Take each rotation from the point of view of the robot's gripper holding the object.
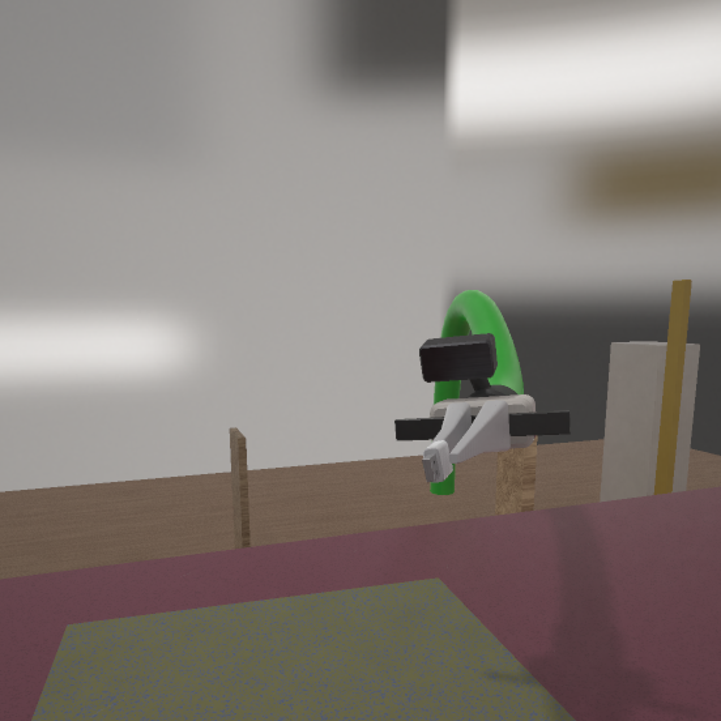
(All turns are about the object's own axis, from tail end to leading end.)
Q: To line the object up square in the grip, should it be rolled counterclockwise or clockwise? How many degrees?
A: counterclockwise, 7.8°

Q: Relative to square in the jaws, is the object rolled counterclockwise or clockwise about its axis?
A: clockwise

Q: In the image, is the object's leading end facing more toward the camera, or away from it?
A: toward
